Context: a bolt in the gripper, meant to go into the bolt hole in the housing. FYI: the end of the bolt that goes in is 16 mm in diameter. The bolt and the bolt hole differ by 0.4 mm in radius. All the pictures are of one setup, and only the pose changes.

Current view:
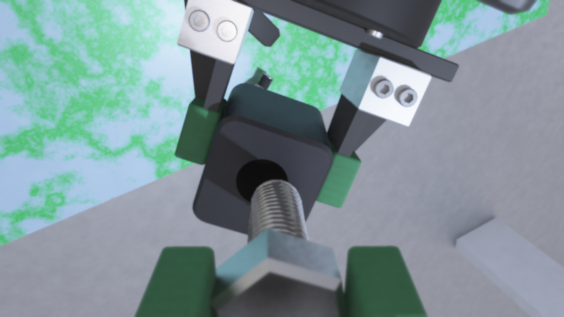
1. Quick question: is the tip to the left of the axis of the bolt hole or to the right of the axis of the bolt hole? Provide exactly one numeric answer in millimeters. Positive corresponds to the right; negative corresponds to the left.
4.8
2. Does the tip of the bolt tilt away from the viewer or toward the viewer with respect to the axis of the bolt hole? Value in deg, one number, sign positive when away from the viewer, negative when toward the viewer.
7
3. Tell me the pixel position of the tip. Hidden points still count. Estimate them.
(276, 201)
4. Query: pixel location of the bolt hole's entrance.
(262, 182)
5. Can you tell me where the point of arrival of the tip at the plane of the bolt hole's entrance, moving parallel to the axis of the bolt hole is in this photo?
(276, 196)

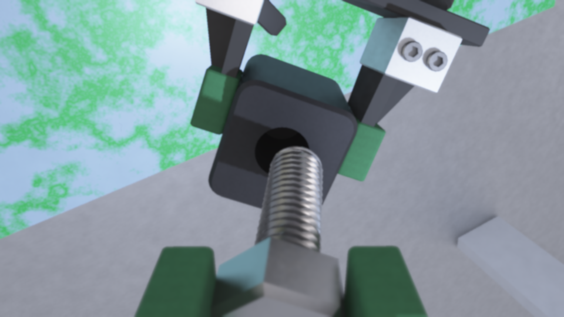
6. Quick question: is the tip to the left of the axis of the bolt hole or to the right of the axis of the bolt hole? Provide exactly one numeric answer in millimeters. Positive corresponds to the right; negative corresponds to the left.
4.2
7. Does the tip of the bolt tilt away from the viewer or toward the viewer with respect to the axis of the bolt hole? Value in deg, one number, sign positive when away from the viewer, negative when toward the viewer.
-8
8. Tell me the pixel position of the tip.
(296, 166)
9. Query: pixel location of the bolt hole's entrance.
(282, 152)
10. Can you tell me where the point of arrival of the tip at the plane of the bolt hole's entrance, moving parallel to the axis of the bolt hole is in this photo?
(296, 163)

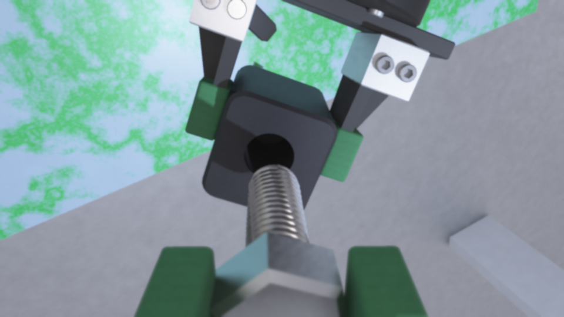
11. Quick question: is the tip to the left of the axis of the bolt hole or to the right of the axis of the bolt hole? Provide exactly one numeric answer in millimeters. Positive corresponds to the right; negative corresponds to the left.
1.5
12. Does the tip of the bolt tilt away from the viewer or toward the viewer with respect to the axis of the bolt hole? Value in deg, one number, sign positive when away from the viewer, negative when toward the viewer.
0
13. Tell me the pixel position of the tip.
(273, 186)
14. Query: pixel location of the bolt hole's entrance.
(269, 156)
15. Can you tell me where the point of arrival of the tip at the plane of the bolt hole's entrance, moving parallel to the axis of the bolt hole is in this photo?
(273, 169)

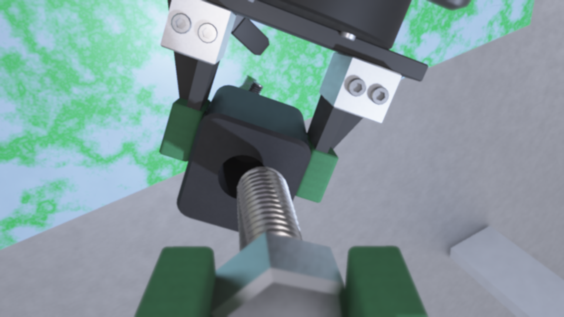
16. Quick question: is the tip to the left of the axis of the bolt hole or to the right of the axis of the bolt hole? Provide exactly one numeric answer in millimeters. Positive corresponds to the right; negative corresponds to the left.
6.4
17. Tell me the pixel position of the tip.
(261, 188)
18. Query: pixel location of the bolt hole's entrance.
(243, 178)
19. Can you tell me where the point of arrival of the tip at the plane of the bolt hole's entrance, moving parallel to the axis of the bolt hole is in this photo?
(262, 175)

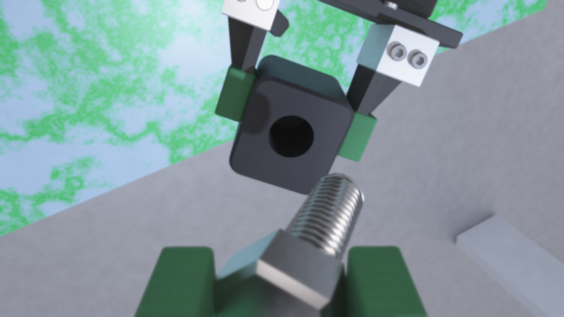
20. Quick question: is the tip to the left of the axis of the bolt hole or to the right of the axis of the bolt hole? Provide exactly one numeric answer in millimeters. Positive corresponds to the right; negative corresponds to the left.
12.7
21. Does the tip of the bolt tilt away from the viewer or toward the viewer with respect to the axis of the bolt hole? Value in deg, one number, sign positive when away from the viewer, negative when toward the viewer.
7
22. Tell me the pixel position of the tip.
(339, 195)
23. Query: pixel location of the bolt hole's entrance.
(291, 137)
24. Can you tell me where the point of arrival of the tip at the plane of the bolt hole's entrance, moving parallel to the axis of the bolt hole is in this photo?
(328, 155)

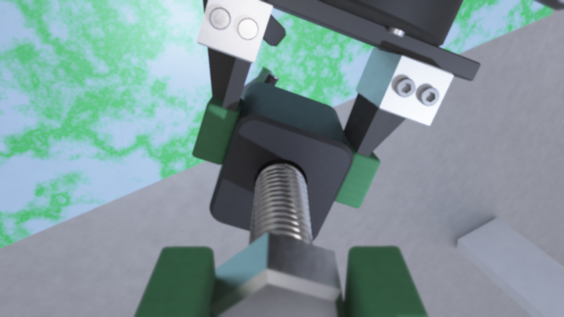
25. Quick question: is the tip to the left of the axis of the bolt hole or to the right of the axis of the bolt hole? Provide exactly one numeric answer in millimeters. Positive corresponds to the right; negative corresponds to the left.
0.0
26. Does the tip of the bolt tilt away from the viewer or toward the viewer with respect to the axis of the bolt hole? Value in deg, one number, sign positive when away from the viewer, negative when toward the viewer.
0
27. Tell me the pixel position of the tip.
(280, 184)
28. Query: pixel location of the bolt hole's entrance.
(280, 182)
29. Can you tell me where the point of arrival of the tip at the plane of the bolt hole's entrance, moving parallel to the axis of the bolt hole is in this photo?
(280, 182)
